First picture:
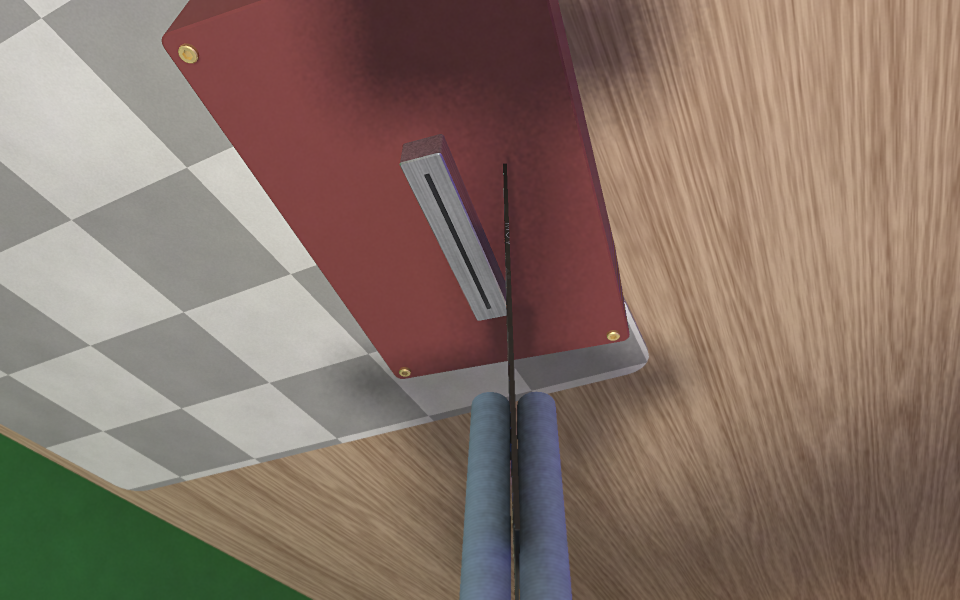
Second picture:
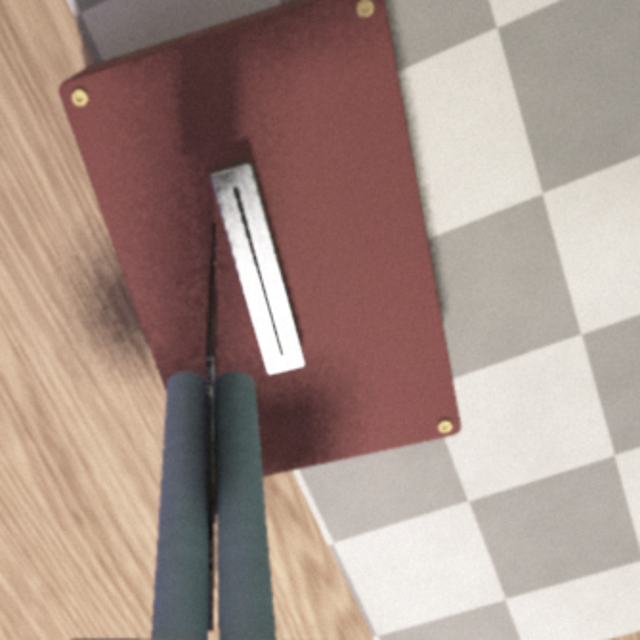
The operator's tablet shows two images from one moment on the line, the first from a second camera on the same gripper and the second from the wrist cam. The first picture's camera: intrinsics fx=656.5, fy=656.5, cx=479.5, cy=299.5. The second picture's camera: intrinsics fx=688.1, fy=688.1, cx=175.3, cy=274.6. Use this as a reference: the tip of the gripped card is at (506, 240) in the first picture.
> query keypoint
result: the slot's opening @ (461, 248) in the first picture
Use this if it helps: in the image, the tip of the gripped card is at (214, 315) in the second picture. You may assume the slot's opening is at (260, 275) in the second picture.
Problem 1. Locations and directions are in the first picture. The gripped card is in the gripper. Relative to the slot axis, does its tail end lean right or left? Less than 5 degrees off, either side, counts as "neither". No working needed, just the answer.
neither
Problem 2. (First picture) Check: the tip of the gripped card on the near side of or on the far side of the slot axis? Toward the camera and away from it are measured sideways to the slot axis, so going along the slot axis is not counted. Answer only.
near side
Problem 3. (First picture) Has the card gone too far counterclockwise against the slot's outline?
No
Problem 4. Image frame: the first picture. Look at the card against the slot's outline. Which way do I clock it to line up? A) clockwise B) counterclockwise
B
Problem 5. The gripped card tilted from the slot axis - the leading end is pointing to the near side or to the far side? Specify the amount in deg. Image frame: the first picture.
4.7 degrees to the near side
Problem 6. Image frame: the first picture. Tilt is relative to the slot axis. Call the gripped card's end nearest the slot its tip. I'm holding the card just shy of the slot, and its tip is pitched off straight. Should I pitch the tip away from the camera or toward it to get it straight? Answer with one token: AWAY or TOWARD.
AWAY
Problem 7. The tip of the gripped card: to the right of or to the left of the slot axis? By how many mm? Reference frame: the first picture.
12.5 mm right
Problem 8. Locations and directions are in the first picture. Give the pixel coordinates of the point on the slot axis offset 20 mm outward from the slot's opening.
(457, 299)
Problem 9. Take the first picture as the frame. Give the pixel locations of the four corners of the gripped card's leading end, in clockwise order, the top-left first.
(503, 167), (506, 167), (508, 298), (505, 299)
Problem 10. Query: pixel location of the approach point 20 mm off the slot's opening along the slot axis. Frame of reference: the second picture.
(265, 304)
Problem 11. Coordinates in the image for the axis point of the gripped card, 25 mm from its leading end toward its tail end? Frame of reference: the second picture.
(213, 350)
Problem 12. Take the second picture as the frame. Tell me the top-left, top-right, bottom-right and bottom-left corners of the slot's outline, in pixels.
(233, 190), (238, 188), (284, 353), (279, 354)
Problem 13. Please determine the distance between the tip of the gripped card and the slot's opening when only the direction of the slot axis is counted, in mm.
7.0
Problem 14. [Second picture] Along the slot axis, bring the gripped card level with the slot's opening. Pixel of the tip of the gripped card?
(214, 304)
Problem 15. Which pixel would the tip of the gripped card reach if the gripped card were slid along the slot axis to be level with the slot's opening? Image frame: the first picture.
(506, 223)
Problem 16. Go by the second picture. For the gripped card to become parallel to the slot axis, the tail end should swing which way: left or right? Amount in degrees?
0.7 degrees right
